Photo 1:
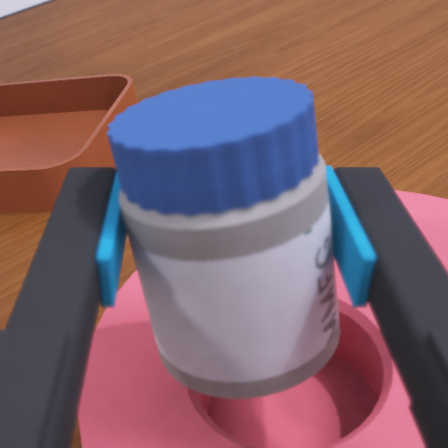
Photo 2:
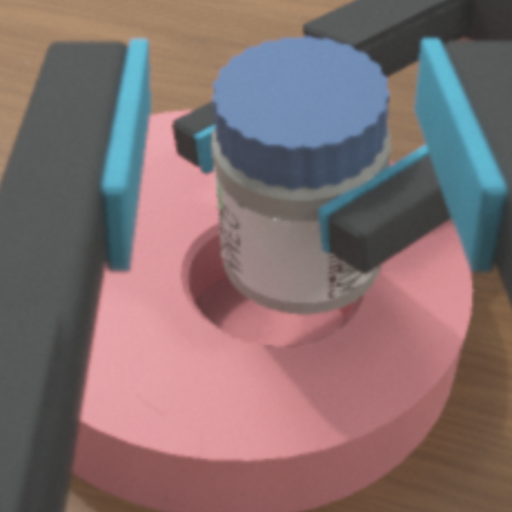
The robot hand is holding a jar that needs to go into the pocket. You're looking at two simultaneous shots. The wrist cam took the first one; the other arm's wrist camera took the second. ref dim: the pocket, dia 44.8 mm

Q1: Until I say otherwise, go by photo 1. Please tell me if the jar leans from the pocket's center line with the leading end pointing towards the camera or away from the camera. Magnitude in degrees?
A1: Towards, 7.7 deg
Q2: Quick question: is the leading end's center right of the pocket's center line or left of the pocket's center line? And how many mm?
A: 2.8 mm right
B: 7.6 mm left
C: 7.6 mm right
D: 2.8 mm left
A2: B
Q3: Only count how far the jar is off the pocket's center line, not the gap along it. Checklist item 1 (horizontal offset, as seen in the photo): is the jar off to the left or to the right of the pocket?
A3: Left
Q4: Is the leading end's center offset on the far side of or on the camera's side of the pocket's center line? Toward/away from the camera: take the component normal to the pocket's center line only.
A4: Camera's side
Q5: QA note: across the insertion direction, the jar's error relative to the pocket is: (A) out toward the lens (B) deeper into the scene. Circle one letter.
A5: A
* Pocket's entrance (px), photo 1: (285, 360)
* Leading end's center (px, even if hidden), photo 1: (248, 337)
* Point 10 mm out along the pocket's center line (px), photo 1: (281, 331)
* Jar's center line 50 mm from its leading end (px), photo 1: (211, 130)
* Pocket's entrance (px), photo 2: (272, 274)
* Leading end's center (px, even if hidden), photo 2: (302, 254)
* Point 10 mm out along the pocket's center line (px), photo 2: (275, 247)
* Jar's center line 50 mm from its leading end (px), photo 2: (300, 104)
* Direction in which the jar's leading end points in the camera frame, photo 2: [0.06, 0.78, 0.63]
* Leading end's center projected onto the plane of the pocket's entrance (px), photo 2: (297, 288)
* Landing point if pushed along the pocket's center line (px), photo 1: (254, 372)
